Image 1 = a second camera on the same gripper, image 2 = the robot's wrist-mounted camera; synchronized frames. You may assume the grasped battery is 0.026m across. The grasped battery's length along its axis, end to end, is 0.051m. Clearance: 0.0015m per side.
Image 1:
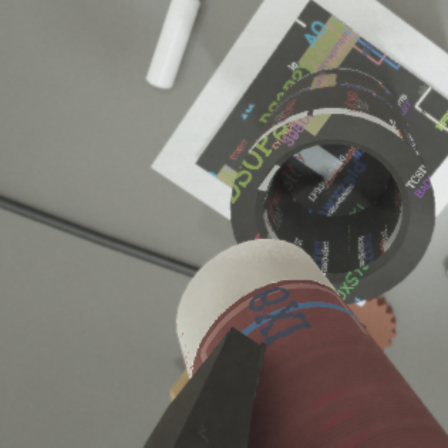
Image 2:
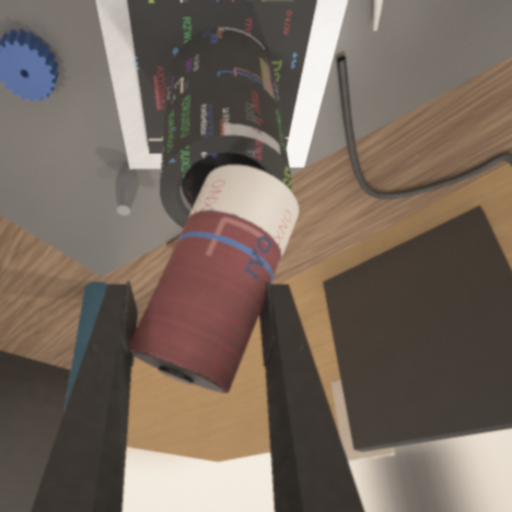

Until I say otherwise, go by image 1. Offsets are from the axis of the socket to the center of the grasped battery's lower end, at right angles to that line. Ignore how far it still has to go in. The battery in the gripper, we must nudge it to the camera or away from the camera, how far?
To the camera, 11.4 mm.
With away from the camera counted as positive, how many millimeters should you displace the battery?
-11.4 mm
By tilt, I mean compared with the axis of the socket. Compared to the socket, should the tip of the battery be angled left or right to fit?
Right.
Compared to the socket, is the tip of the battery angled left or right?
Left.
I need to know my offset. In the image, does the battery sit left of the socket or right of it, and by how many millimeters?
Left of it, 11.7 mm
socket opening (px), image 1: x=332, y=213
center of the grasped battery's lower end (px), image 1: x=252, y=305
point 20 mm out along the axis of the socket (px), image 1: x=329, y=263
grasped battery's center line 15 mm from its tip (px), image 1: x=280, y=362
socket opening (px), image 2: x=225, y=194
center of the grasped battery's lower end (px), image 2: x=251, y=199
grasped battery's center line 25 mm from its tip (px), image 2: x=216, y=281
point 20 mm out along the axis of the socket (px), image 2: x=227, y=242
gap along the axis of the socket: 18.8 mm
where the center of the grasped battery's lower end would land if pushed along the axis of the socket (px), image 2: x=247, y=152
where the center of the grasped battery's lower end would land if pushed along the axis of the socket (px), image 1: x=267, y=253
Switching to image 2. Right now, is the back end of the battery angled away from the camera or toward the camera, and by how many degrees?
Away from the camera, 11 degrees
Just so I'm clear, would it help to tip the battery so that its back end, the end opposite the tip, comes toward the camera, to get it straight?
Yes
